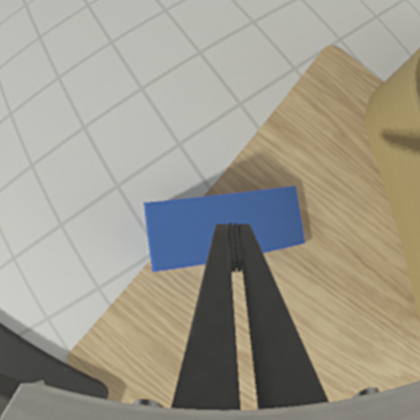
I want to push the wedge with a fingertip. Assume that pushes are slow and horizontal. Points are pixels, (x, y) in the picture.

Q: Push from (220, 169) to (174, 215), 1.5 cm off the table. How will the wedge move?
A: It slides, and turns counterclockwise by about 20° (seen from above).
